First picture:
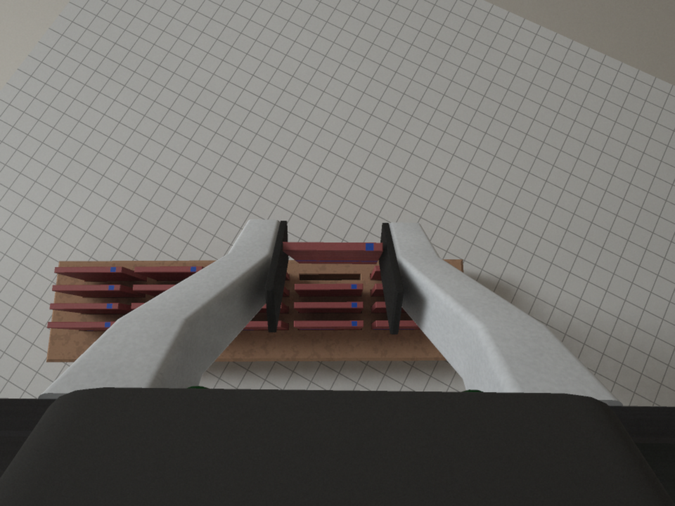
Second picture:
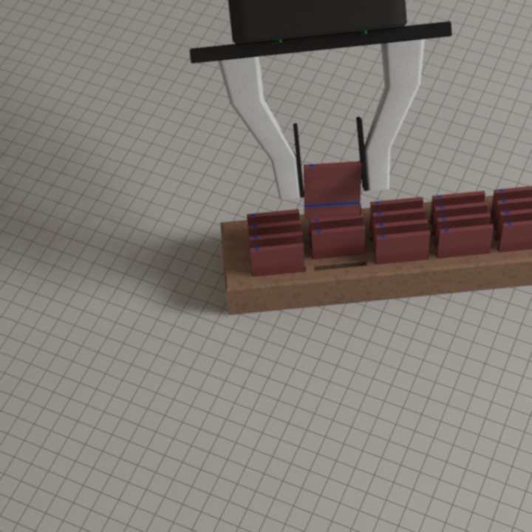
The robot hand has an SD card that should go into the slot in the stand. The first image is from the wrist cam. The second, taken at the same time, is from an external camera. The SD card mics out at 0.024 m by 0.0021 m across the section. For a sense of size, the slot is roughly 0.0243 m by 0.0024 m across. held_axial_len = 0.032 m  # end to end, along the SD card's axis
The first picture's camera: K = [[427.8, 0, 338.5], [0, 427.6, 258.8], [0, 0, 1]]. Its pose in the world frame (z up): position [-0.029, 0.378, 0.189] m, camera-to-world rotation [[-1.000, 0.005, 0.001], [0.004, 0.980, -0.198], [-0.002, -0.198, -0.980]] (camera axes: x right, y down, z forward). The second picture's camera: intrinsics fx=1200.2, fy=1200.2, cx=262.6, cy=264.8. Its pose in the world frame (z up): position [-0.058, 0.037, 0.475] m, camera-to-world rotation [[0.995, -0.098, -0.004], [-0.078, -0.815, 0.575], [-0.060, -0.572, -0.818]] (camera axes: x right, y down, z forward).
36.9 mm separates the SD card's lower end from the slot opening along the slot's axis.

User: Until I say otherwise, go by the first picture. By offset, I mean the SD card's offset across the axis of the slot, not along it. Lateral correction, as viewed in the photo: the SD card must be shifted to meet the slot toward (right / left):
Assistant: Left

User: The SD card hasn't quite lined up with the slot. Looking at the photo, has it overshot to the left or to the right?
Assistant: It has overshot to the right.

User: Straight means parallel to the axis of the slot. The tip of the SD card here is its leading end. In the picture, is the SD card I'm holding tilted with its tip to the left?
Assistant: No

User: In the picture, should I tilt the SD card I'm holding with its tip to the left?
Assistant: Yes

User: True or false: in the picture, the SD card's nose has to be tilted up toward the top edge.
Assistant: False

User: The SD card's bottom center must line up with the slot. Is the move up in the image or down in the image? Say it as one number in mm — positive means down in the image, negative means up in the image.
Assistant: -0.6
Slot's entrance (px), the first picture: (330, 277)
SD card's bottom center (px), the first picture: (337, 260)
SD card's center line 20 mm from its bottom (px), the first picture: (334, 252)
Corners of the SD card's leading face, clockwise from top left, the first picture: (299, 257), (376, 257), (376, 264), (299, 263)
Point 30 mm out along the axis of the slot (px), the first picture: (327, 262)
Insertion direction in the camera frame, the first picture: [0.00, 0.20, 0.98]
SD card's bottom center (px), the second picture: (331, 216)
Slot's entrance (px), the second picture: (340, 265)
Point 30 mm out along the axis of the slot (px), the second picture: (339, 226)
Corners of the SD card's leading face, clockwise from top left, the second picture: (304, 216), (359, 213), (359, 216), (304, 220)
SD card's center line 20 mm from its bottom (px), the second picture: (332, 184)
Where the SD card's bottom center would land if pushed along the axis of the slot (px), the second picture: (332, 265)
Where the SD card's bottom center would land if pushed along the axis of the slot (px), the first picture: (338, 278)

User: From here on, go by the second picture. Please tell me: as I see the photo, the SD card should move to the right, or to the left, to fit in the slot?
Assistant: To the right
